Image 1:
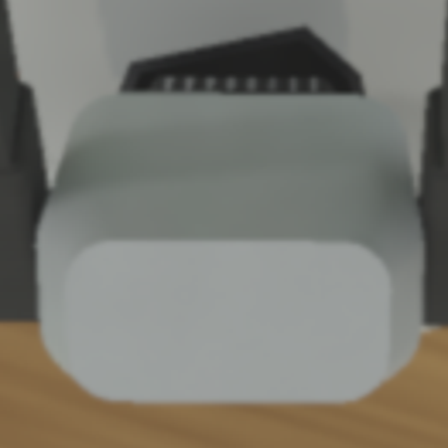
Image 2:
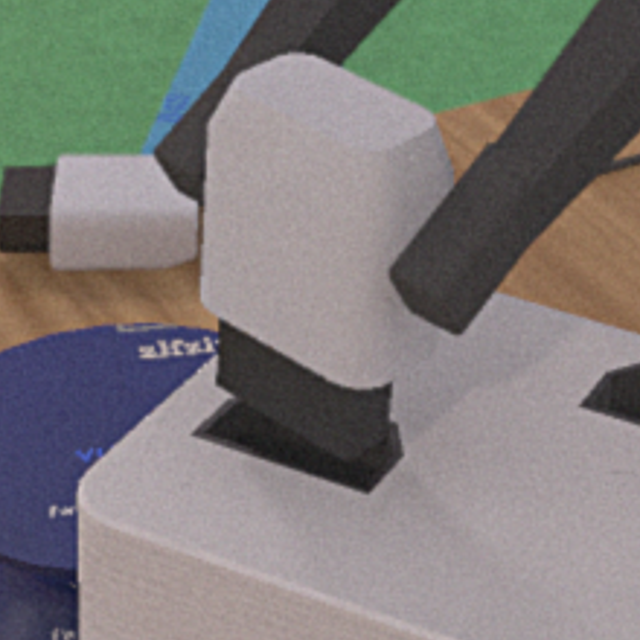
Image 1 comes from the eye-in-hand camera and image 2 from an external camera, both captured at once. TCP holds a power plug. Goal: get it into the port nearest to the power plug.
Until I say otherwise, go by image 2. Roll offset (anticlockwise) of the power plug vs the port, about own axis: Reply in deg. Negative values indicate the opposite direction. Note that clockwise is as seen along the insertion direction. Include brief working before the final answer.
Across its tip, its midline runs from (248, 368) to (379, 443)
Matched to the port, that would run from (235, 377) to (391, 433)
So it's rolled about 13° clockwise
Final answer: -13
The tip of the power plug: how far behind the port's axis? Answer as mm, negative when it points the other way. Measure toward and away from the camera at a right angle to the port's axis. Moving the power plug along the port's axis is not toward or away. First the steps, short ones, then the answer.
Image 2: tip at (312, 405), port at (308, 433)
Image 1: tip at (241, 135), port at (235, 115)
Let g be the gap along the axis, d the offset away from image 2's camera, and s the offset to the right in image 2
s ≈ 0.4 mm
In image 2 it looks 3.2 mm out along the axis: 0.82 g + 0.58 d = 3.2
In image 1 it looks 0.8 mm across the axis (right is positive): -0.8 d + 0.6 s = 0.8
Solving: g = 4.4 mm, d = -0.7 mm
Final answer: -0.7
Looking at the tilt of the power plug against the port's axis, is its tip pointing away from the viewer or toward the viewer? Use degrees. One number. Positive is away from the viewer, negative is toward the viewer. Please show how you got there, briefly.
If it were straight, the power plug would be seen about 55° from end-on
It's seen about 55° from end-on
Its back end leans 55 - 55 = 0°
Final answer: 0
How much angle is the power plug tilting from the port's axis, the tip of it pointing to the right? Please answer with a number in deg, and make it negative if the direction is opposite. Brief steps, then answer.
Tip at (312, 405)
30 mm back along its center line: (328, 176)
If it were straight, that would be at (318, 173)
The difference has a component of 10.0 px to the right
At about 9.29 px/mm, that's 10.0 / 9.29 = 1.1 mm
Its back end leans asin(1.1 / 30) = 2° that way, so its tip points to the left
Final answer: -2
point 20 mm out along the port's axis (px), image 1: (219, 198)
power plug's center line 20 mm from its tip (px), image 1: (235, 220)
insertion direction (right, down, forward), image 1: [0.02, -0.41, 0.91]
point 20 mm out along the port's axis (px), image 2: (312, 284)
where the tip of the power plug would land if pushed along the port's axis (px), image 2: (311, 437)
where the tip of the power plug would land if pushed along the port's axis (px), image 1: (245, 119)
